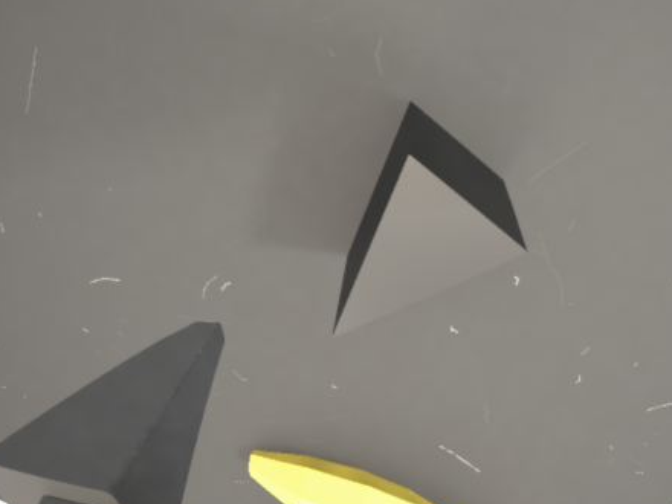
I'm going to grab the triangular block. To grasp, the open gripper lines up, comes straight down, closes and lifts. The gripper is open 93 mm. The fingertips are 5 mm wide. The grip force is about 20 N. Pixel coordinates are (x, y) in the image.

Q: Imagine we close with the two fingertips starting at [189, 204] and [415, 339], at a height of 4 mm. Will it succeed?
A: No.
